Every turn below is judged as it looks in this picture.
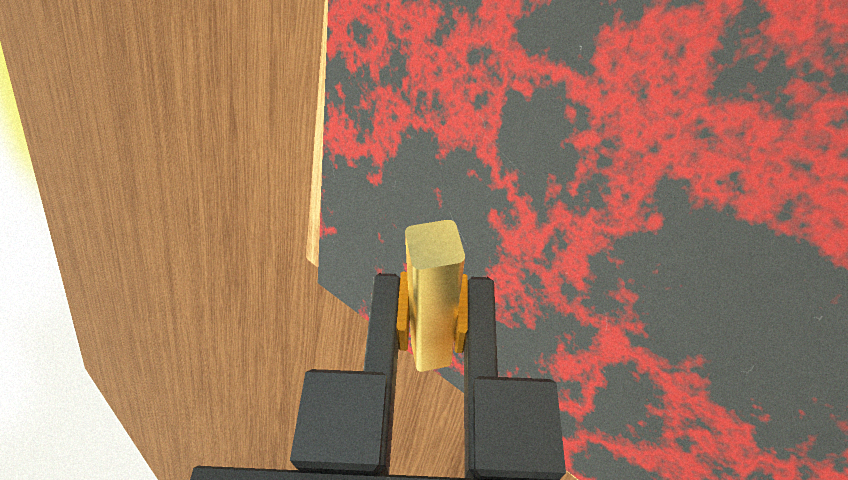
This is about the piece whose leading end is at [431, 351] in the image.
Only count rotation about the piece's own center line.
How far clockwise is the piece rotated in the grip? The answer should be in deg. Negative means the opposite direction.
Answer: -14
